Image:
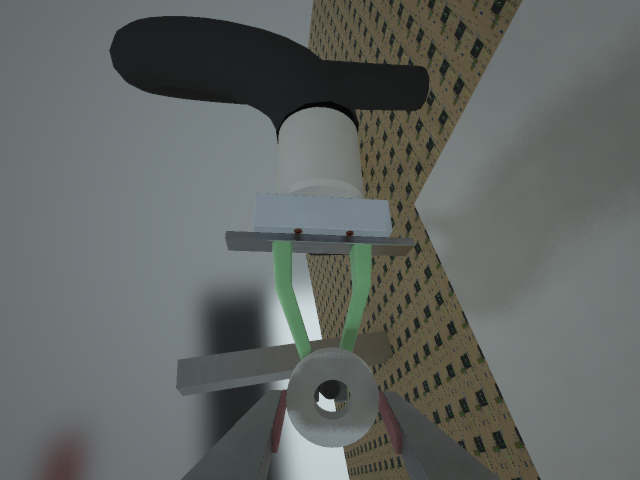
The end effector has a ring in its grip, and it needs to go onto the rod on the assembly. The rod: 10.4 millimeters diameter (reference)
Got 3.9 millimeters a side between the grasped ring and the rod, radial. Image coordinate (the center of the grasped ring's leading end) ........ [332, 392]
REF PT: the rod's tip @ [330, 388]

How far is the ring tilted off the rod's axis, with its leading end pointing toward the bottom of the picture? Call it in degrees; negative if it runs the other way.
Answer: -15
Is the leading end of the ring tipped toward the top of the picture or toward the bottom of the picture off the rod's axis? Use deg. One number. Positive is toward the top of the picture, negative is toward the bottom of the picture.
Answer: 15
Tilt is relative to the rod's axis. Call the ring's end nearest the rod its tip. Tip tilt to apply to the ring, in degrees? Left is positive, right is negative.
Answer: +7°
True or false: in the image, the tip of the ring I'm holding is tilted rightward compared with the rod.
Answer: True
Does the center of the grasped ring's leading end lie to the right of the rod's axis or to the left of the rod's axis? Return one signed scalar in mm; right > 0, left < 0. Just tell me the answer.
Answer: -1
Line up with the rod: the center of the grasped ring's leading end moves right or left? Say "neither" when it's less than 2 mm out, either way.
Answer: neither
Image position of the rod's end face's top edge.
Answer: [330, 379]
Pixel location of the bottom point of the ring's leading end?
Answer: [332, 438]
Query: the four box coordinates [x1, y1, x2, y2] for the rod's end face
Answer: [322, 379, 338, 397]
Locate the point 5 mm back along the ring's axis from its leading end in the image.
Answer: [332, 396]
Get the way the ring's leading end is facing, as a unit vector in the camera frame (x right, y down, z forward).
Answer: [-0.01, 0.04, 1.00]
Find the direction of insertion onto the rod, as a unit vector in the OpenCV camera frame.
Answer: [-0.14, 0.30, 0.94]
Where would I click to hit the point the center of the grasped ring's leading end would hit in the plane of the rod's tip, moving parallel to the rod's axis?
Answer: [329, 390]
